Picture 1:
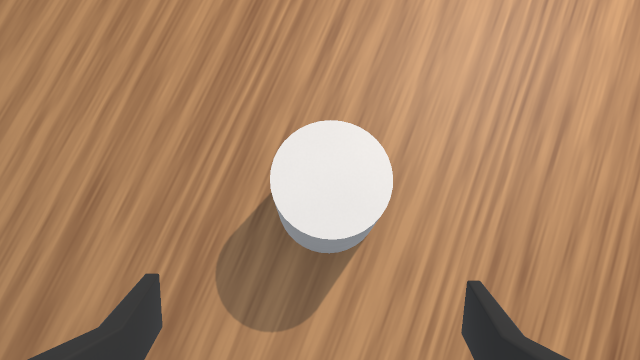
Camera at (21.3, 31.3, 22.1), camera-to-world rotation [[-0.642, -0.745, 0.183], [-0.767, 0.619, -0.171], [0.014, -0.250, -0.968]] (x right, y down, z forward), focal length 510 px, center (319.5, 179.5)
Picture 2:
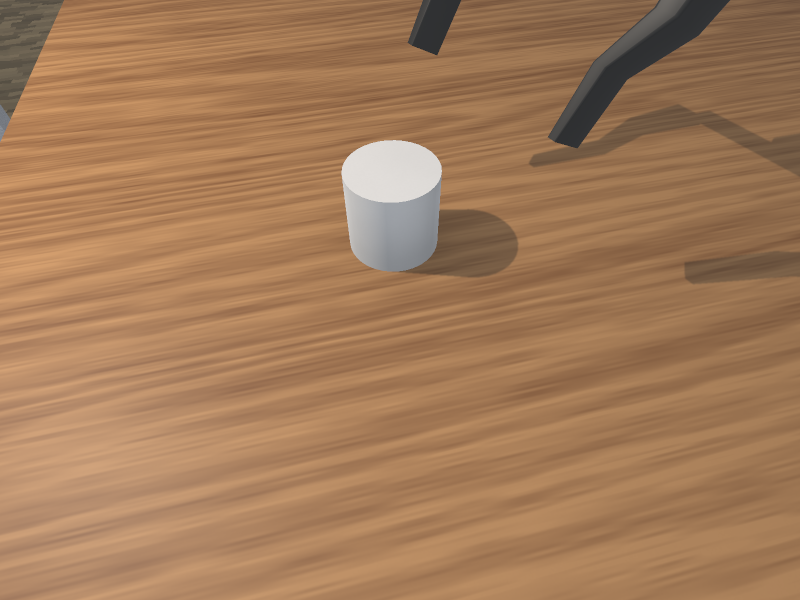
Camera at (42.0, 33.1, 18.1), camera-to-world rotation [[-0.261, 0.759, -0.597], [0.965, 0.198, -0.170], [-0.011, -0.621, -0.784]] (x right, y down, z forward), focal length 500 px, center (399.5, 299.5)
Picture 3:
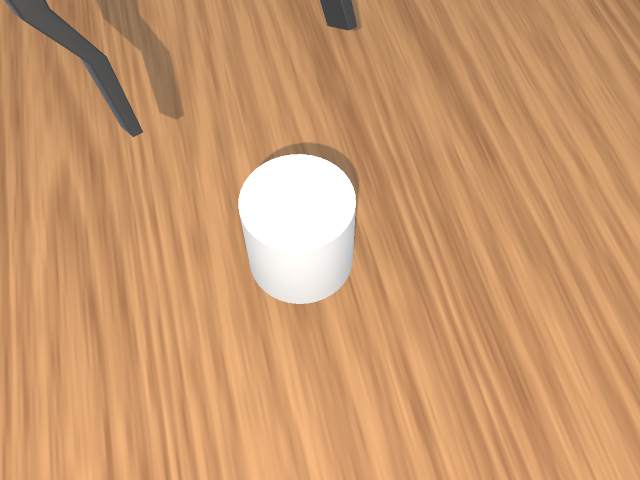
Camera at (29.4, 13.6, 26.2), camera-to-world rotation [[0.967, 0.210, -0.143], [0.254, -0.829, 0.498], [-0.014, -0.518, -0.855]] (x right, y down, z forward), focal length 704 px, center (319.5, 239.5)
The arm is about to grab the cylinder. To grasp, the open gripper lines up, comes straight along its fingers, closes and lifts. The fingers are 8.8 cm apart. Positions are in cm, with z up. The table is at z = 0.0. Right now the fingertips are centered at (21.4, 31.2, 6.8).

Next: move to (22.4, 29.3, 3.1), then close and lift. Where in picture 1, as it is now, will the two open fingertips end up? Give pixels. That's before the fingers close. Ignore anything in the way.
(217, 250) and (454, 255)

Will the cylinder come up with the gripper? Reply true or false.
false
